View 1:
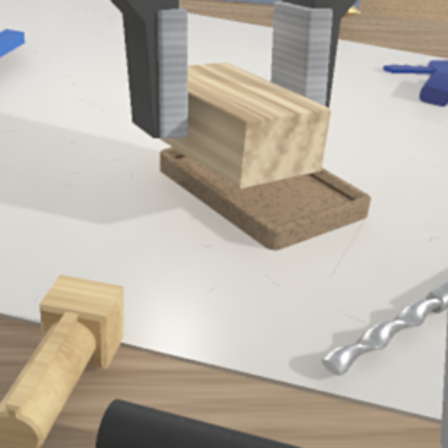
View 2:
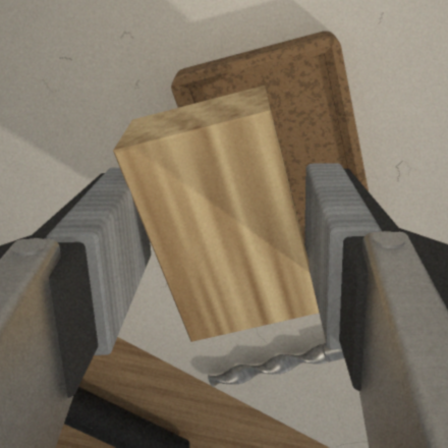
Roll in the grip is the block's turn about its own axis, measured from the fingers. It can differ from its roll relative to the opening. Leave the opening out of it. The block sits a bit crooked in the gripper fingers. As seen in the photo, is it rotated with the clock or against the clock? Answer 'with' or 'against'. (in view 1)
against
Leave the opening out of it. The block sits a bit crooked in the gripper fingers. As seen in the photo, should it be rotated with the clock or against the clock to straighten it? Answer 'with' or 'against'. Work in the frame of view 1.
with
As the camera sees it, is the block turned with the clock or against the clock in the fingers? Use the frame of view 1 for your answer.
against
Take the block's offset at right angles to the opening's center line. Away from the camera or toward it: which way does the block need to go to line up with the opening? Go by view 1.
away
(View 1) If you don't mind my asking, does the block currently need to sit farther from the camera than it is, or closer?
farther
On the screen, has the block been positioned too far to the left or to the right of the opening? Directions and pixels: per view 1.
It has been positioned too far to the left.
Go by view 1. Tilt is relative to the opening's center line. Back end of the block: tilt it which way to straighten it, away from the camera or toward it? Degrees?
Toward the camera, 4.1°
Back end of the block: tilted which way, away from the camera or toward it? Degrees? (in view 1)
Away from the camera, 4.1°
